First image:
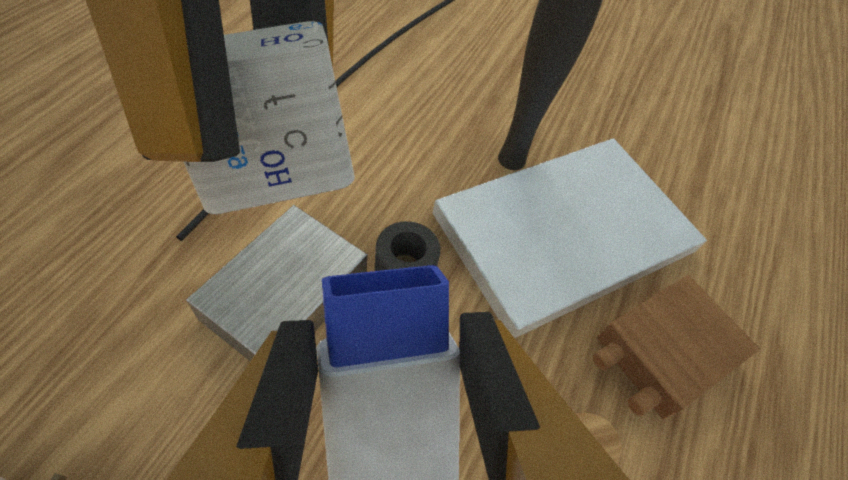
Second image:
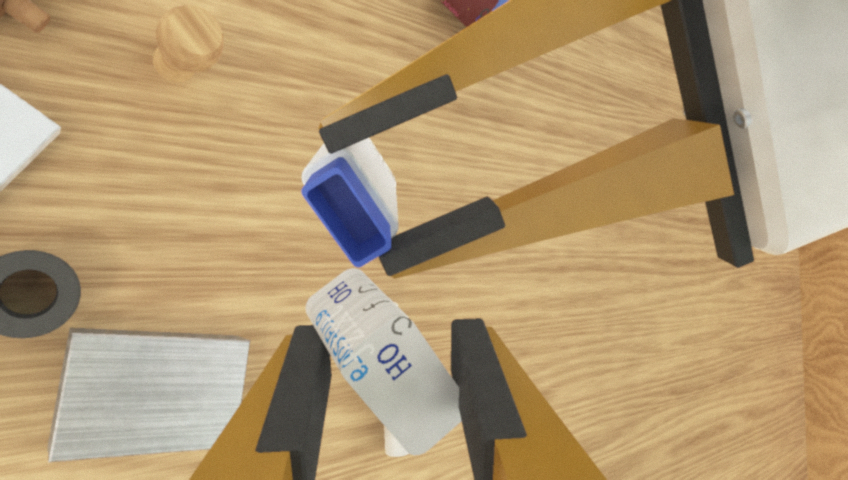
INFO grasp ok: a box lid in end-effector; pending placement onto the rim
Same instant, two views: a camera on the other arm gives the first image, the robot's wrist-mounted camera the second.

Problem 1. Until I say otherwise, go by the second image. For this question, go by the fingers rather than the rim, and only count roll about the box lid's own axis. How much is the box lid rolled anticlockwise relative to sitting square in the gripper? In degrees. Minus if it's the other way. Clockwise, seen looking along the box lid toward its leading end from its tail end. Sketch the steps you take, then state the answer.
Across its leading end, its midline runs from (335, 349) to (388, 307)
Square in the fingers, that would run from (330, 335) to (393, 322)
So it's rolled about 31° anticlockwise
Answer: 31
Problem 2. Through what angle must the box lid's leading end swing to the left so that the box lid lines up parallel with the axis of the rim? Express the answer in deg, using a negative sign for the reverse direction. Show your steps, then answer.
Leading end at (362, 328)
20 mm back along its center line: (397, 372)
If it were straight, that would be at (358, 382)
The difference has a component of 37.5 px to the right
At about 5.41 px/mm, that's 37.5 / 5.41 = 6.9 mm
Its tail end leans asin(6.9 / 20) = 20° that way, so its leading end points to the left
Answer: -20
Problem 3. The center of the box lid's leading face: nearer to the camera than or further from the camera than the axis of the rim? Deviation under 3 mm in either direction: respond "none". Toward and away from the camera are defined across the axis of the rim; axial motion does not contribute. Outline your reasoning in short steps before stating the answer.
The second image: leading end at (362, 328), rim at (347, 219)
The first image: leading end at (280, 181), rim at (384, 280)
Let g be the gap along the axis, d the offset away from the second image's camera, and s the offset to the right in the second image
s ≈ 7.2 mm
In the second image it looks 22.5 mm out along the axis: 0.3 g + 0.95 d - 0.09 s = 22.5
In the first image it looks 19.9 mm out along the axis: 0.92 g + 0.21 d - 0.32 s = 19.9
Solving: g = 20.0 mm, d = 18.0 mm
Answer: further
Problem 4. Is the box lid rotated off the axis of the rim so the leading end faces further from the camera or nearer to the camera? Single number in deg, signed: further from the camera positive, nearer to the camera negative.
6
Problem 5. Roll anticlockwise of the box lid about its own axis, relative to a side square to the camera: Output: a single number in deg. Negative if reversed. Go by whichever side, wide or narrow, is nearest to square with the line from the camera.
0
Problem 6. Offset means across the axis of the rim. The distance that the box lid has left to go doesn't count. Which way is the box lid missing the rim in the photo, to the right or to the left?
It's missing it to the right.
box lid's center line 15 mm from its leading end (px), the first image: (258, 109)
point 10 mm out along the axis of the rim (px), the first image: (382, 233)
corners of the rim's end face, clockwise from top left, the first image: (321, 276), (436, 264), (451, 284), (324, 299)
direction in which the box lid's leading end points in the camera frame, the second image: [-0.42, -0.26, 0.87]
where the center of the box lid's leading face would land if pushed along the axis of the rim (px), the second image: (366, 290)
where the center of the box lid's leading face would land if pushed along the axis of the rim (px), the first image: (290, 277)
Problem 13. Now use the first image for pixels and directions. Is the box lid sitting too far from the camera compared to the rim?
Yes
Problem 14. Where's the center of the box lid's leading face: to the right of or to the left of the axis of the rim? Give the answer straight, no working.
left
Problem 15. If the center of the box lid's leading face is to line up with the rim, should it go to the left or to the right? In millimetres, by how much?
18.7 mm right
